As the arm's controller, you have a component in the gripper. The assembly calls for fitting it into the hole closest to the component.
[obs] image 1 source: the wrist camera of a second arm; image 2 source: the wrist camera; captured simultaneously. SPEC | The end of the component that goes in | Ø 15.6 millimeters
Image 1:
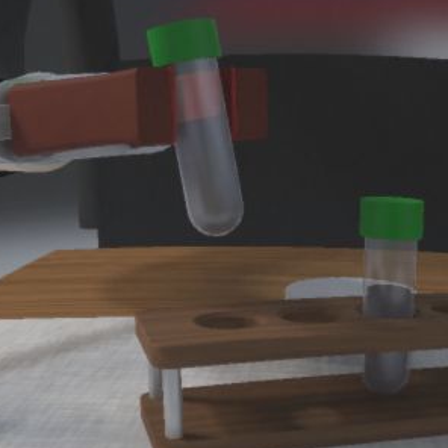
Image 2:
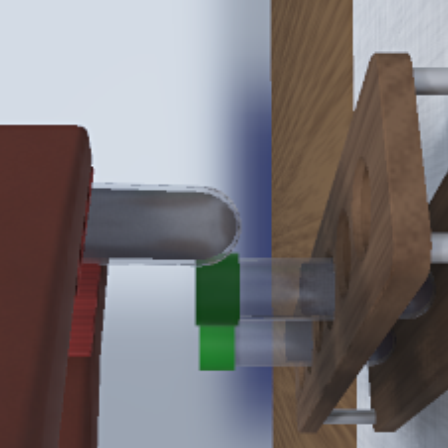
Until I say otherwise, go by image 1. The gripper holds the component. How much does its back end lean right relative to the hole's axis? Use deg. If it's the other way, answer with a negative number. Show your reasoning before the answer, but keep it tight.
Tip at (220, 234)
50 mm back along its center line: (187, 62)
If it were straight, that would be at (215, 59)
The difference has a component of 28.0 px left
At about 3.69 px/mm, that's 28.0 / 3.69 = 7.6 mm
Its back end leans asin(7.6 / 50) = 9° that way, so its tip points right
So: -9
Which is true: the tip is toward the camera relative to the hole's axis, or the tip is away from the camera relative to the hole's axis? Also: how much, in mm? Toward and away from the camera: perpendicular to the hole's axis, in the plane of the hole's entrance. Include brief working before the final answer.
Image 1: tip at (220, 234), hole at (229, 319)
Image 2: tip at (239, 227), hole at (361, 209)
Let g be the gap along the axis, d the offset away from image 1's camera, and s the offset to the right in image 1
s ≈ -2.0 mm
In image 1 it looks 24.4 mm out along the axis: 0.97 g + 0.24 d = 24.4
In image 2 it looks 3.5 mm across the axis (down is positive): 0.98 d + 0.2 s = 3.5
Solving: g = 24.2 mm, d = 4.0 mm
So: Away, 4.0 mm
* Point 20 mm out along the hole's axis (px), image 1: (228, 251)
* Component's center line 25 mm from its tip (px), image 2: (110, 223)
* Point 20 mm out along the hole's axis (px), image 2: (260, 209)
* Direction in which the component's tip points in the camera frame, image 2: [0.99, 0.03, 0.15]
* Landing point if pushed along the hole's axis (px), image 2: (363, 226)
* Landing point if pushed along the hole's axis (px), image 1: (222, 316)
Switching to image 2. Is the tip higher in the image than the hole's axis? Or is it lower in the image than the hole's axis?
Lower
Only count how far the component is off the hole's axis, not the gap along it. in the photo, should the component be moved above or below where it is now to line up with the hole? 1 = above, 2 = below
1
